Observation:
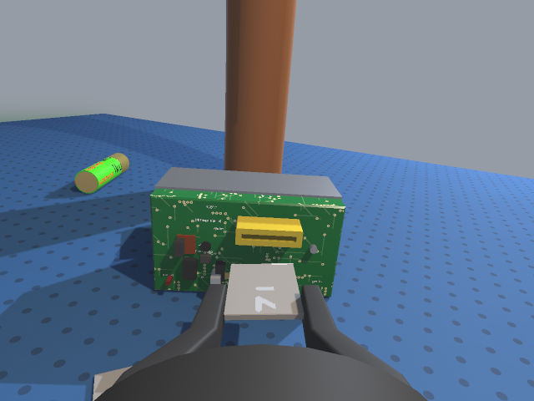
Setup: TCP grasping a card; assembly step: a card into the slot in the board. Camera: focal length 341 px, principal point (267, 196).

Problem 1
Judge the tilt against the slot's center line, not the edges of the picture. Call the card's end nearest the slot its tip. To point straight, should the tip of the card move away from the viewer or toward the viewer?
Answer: toward
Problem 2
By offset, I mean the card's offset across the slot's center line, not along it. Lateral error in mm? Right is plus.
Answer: -3.6 mm
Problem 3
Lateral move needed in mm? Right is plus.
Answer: 3.6 mm
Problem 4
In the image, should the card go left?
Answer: No
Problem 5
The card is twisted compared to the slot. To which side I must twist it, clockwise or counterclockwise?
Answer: Clockwise
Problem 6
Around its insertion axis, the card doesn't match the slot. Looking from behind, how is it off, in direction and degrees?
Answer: Counter-clockwise by 3°
